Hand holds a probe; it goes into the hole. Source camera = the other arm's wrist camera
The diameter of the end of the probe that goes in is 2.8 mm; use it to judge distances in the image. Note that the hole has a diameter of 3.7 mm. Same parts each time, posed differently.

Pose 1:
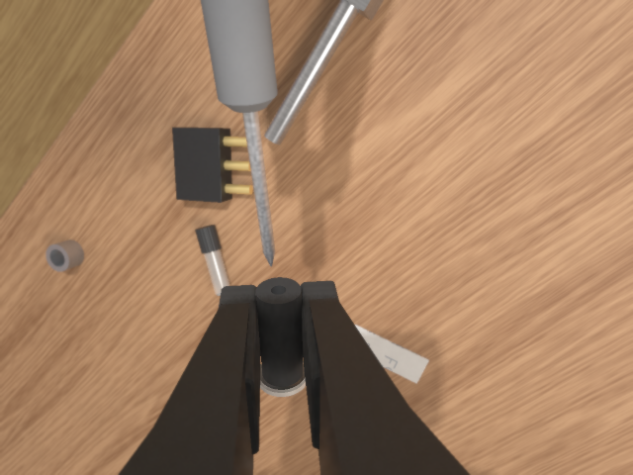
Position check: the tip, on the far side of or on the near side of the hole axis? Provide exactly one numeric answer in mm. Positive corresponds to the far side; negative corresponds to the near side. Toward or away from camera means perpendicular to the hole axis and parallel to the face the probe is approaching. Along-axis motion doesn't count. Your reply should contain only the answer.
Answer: -3
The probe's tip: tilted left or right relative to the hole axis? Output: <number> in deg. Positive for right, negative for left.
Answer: 3
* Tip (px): (271, 266)
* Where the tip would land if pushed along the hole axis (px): (273, 297)

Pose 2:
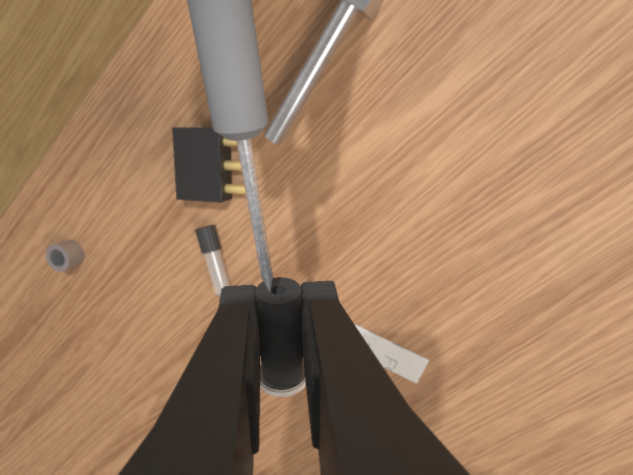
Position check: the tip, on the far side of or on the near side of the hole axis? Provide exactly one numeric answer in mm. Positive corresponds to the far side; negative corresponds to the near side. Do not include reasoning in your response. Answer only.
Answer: -4
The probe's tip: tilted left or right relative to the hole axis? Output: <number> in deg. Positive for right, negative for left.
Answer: 5
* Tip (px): (269, 290)
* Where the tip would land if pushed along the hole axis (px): (270, 299)

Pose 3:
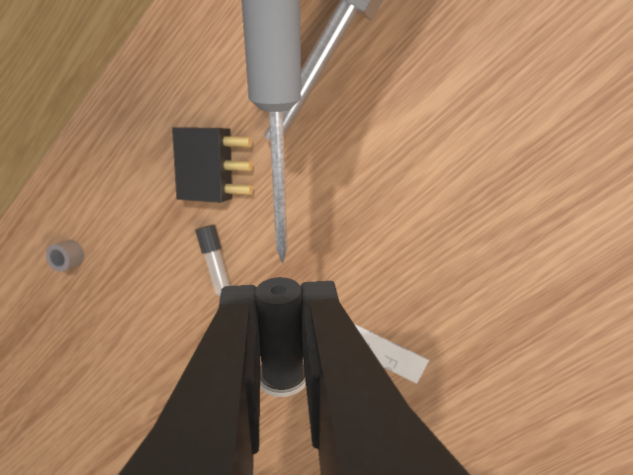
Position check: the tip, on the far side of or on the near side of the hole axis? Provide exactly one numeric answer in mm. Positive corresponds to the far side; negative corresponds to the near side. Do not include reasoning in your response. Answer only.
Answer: 3
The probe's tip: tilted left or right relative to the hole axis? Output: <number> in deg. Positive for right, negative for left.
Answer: 0
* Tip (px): (282, 262)
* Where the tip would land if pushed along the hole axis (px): (283, 282)

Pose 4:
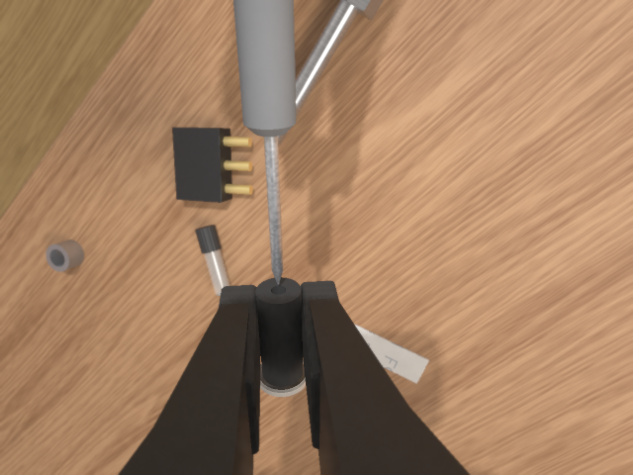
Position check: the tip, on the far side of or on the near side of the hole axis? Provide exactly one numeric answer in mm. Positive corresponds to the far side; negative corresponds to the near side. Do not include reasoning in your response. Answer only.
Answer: 0
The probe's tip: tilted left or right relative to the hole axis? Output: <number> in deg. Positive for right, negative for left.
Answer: 0
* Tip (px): (278, 284)
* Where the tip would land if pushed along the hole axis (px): (278, 290)

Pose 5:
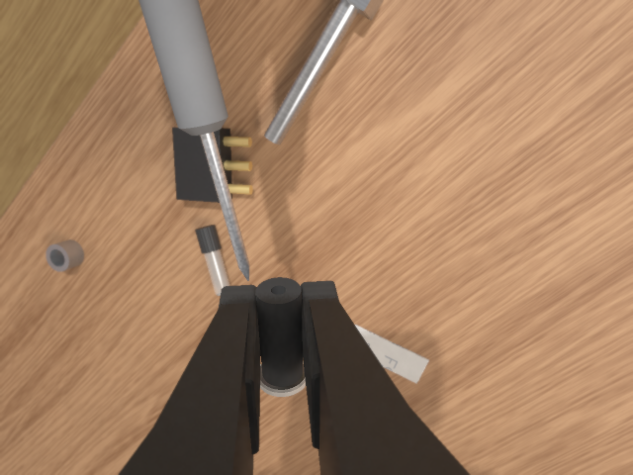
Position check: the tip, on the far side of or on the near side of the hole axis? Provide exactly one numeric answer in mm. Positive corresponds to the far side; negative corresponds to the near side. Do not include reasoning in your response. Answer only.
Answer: 3
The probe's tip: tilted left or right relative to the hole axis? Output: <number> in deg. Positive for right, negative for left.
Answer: 9
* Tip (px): (248, 280)
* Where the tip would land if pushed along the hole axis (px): (248, 285)

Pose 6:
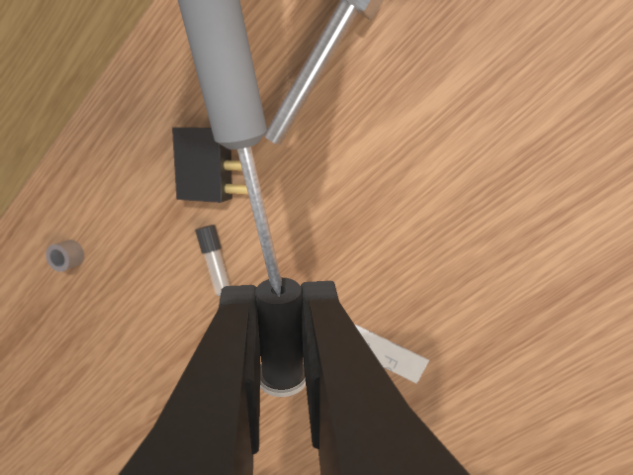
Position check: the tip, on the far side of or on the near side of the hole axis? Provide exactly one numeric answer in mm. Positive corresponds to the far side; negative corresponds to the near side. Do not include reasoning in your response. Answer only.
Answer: -3
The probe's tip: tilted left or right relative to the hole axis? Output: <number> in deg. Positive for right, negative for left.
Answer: 9
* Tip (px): (279, 296)
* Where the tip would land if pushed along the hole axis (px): (279, 296)

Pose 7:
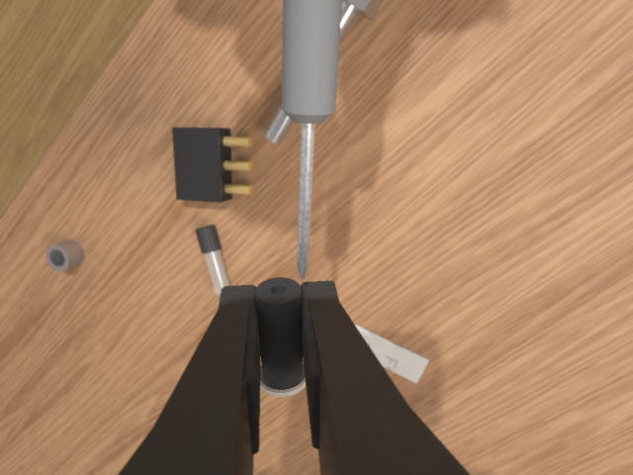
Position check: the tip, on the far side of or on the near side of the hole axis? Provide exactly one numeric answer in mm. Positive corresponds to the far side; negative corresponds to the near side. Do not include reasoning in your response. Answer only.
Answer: -2
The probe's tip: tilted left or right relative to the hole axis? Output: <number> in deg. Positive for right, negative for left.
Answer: -3
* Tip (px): (302, 280)
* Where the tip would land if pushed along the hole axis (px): (302, 294)

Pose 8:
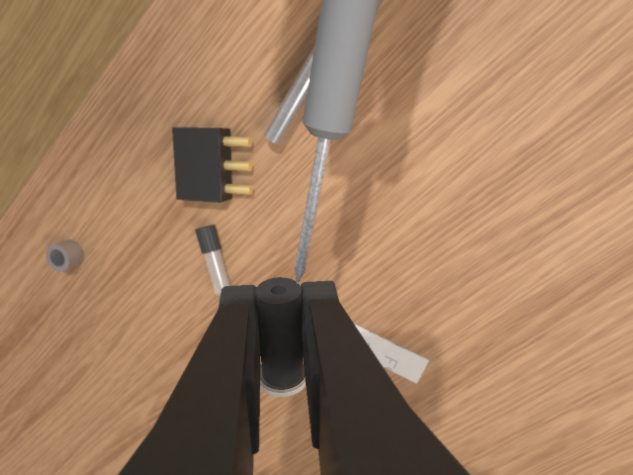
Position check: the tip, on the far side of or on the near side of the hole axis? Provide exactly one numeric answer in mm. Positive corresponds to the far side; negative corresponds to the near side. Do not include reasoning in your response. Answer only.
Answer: 2
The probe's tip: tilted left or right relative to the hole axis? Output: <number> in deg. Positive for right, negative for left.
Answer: -11
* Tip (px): (297, 283)
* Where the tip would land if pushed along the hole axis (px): (297, 284)
